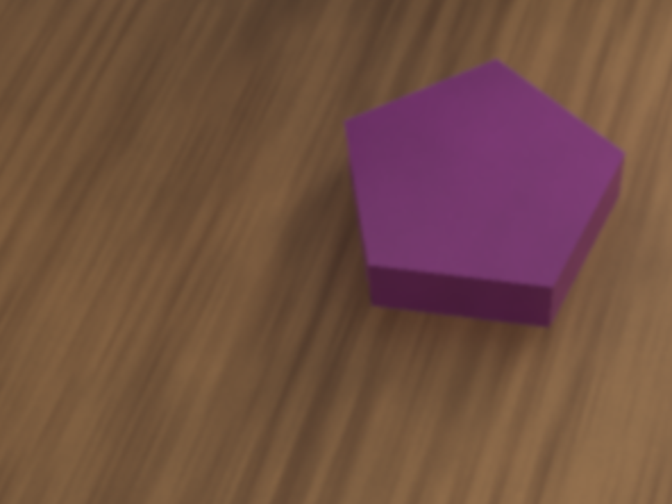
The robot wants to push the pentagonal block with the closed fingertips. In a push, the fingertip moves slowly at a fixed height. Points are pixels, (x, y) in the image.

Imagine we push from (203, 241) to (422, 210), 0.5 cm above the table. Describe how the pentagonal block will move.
It slides along with almost no turn.
